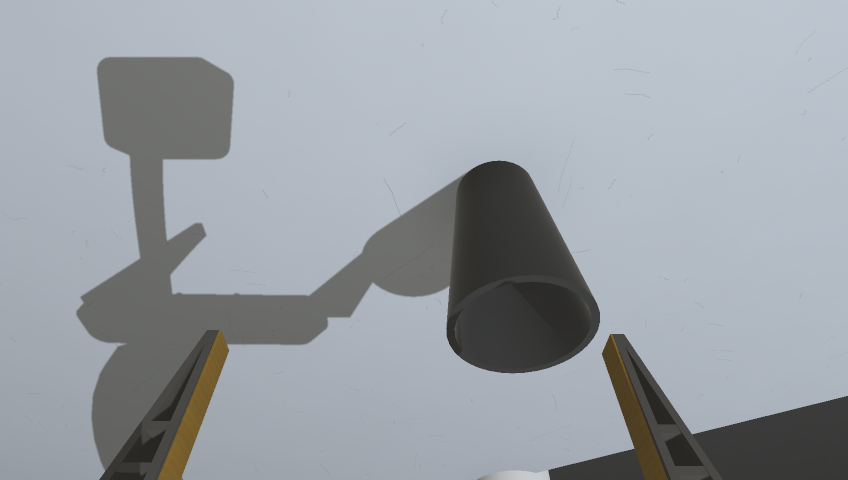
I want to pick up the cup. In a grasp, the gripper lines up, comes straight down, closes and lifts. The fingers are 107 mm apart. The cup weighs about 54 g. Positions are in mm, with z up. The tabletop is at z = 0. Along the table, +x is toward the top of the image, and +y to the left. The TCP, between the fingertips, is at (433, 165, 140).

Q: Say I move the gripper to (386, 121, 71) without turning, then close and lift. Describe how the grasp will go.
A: It's held firmly, and lifts cleanly.
